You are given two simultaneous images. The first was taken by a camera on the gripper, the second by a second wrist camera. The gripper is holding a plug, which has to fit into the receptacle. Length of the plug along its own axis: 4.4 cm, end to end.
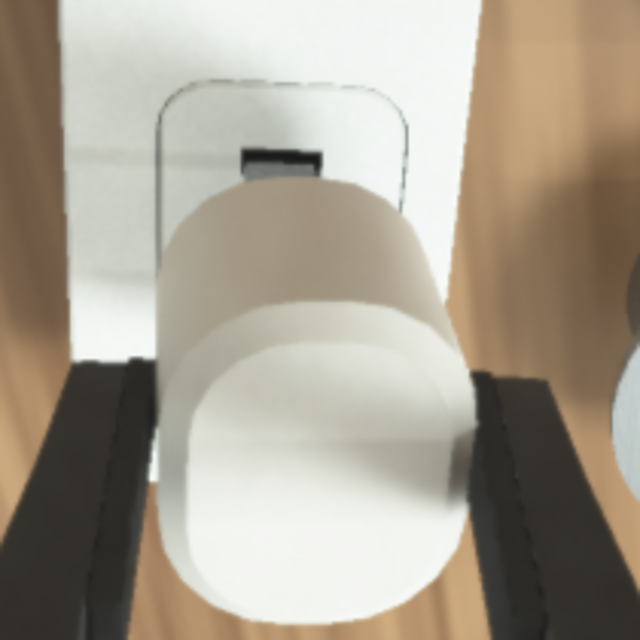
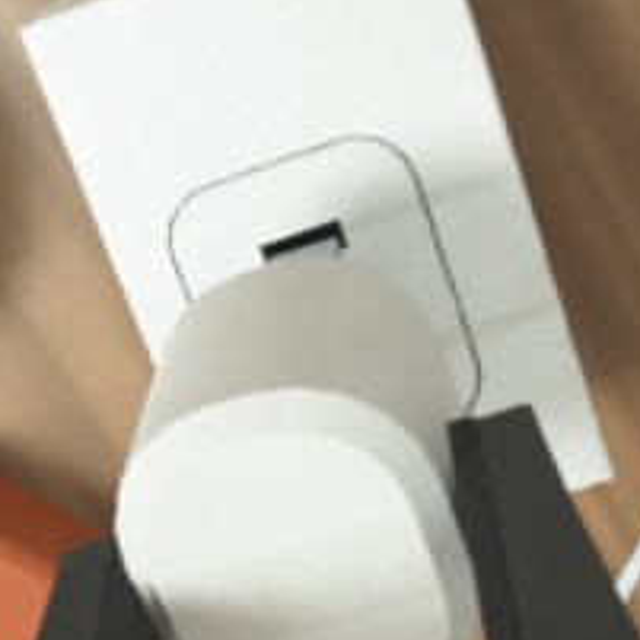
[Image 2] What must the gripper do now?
Swing the plug's rear end 7° closer to the camera, pivoting on its tip. Then push it straight in.
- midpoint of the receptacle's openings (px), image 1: [278, 222]
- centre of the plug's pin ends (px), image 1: [275, 233]
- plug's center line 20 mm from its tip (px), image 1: [292, 330]
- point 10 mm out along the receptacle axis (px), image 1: [277, 277]
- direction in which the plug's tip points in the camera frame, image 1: [-0.08, -0.49, 0.87]
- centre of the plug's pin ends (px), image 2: [329, 316]
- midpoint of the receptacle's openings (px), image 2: [326, 311]
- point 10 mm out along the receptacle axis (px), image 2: [325, 345]
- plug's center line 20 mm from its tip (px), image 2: [316, 420]
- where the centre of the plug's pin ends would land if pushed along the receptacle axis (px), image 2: [329, 310]
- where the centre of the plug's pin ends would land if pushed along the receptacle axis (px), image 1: [275, 222]
